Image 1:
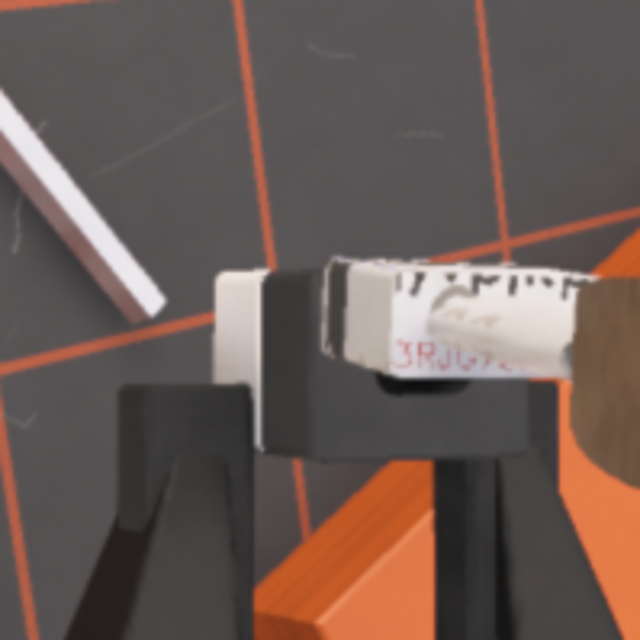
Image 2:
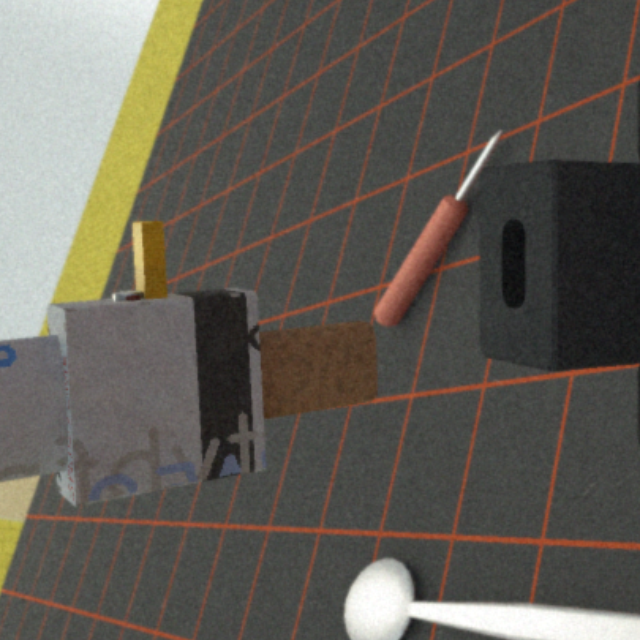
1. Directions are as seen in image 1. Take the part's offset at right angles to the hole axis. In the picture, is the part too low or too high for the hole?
It's too high in the picture.
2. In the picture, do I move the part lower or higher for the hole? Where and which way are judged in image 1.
Move it lower in the picture.
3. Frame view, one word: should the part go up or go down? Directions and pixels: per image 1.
down
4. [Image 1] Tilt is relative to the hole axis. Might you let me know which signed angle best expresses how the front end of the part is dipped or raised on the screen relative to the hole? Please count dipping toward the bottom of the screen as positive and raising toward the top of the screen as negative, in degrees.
-4°
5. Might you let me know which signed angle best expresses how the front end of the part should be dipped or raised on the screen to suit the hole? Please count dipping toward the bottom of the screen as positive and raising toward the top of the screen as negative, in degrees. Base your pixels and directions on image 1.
+4°
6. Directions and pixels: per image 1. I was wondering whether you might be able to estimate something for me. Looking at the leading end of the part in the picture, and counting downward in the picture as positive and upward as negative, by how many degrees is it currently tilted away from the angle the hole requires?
-4°
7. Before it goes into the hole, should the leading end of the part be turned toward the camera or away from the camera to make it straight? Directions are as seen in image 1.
toward
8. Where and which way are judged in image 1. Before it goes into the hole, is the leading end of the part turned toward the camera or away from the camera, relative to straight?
away
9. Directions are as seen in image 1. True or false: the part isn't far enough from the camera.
True
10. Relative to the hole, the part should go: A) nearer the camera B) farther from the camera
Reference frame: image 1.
B
